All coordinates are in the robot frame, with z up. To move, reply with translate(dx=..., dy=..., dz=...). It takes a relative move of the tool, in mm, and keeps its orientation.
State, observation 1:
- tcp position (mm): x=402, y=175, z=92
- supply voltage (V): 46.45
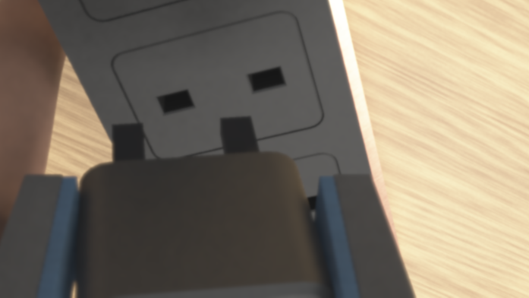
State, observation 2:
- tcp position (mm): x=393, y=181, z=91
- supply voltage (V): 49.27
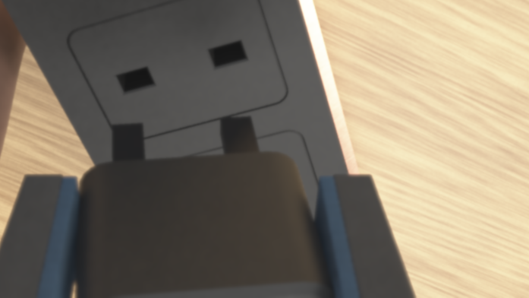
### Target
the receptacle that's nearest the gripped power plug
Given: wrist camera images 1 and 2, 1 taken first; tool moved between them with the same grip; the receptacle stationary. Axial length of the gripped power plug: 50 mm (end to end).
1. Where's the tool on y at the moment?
181 mm
